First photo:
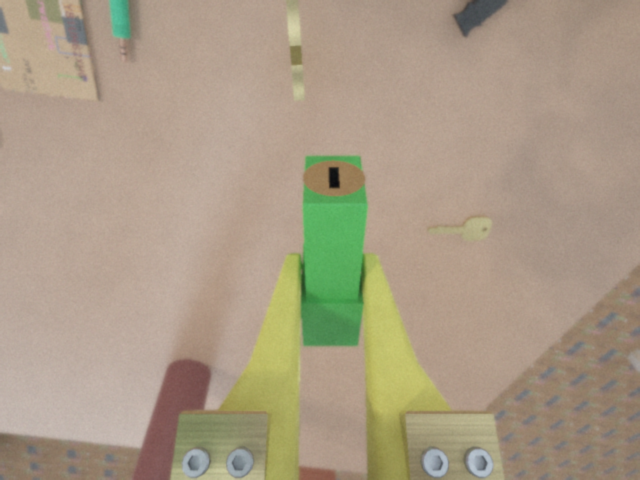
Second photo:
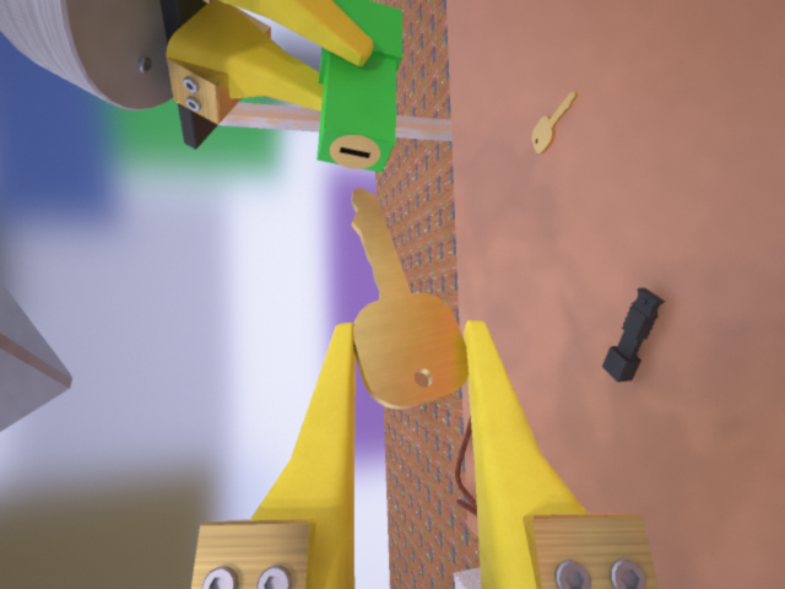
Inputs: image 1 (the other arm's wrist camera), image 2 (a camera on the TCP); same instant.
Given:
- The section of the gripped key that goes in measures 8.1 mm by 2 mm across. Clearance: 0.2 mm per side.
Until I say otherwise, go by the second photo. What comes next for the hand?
Swing the gripped key's rear end 18 deg left, pivoting on its tip. Turn it 4 deg clockwise, as seen from its rear end. Shift the gripped key 1.1 mm left and 7.0 mm away from the camera. Then slide it straight in.
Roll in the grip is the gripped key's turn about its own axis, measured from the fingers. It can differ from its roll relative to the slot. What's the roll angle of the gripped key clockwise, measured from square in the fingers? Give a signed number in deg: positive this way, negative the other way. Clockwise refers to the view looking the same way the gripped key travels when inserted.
14
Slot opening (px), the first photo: (334, 177)
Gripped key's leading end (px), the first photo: (299, 99)
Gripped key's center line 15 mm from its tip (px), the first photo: (292, 8)
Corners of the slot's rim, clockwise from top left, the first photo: (328, 167), (338, 167), (340, 188), (328, 188)
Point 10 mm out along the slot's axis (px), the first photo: (335, 136)
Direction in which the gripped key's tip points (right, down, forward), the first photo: [0.06, 0.90, 0.43]
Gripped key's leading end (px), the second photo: (357, 190)
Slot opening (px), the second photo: (355, 152)
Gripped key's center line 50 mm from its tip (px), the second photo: (421, 380)
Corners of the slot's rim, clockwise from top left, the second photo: (340, 146), (370, 152), (368, 158), (339, 152)
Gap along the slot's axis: 17.9 mm
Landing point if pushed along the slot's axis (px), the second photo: (359, 135)
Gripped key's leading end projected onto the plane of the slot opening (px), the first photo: (302, 178)
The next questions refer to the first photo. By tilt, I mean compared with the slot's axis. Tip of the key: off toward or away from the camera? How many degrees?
Toward, 18°
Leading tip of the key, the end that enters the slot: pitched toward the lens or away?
Toward the lens
